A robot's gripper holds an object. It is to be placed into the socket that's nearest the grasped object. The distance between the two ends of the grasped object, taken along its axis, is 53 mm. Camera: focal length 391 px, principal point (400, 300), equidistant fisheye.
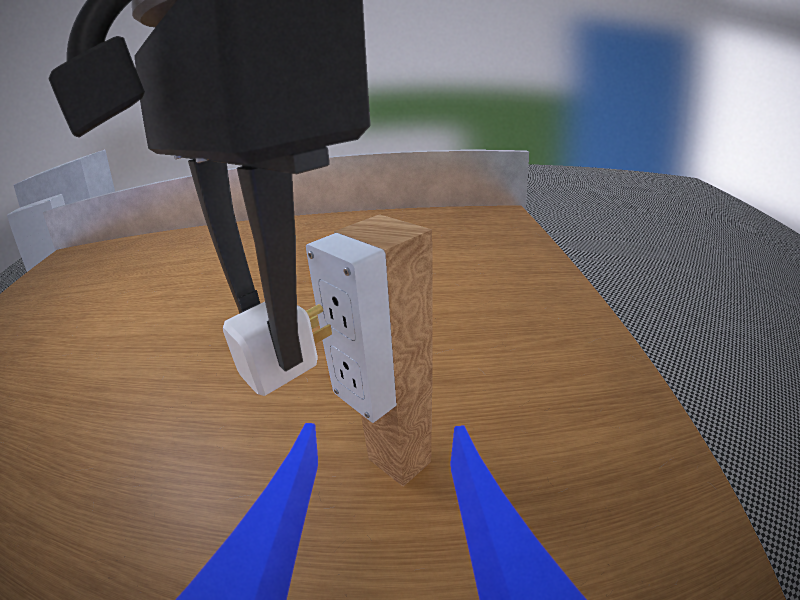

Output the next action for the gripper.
It's lined up and straight, so slide it straight in.

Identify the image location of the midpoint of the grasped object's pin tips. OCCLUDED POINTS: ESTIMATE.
(322, 316)

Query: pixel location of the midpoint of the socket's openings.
(336, 310)

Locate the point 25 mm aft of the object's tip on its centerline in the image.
(284, 337)

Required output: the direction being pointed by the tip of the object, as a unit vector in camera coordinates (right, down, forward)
[0.70, -0.40, 0.59]

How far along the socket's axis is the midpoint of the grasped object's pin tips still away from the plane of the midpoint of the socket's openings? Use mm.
9.7 mm

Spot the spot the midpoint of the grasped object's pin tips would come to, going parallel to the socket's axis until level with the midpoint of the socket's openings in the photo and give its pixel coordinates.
(336, 309)

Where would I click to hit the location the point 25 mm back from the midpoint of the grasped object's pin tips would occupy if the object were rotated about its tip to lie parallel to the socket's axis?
(284, 336)
